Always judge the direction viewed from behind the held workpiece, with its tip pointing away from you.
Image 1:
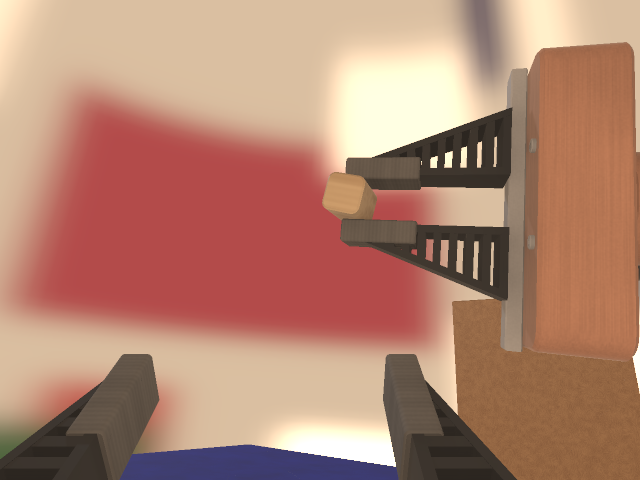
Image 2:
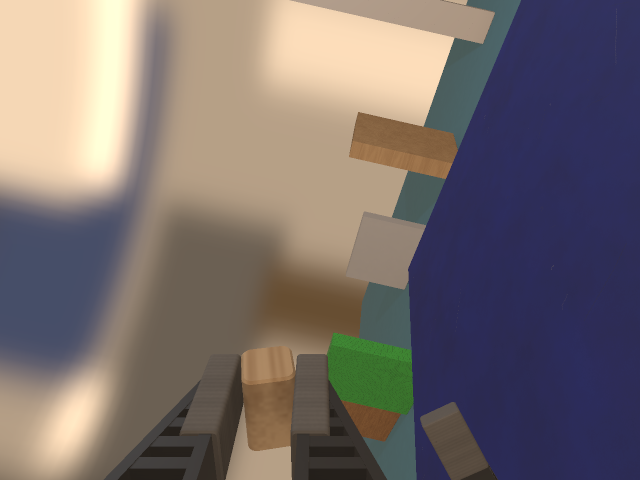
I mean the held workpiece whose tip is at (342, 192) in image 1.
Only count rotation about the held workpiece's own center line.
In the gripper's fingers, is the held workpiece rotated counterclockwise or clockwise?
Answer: Counterclockwise
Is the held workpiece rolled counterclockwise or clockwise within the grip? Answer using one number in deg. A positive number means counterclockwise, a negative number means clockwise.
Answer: +10
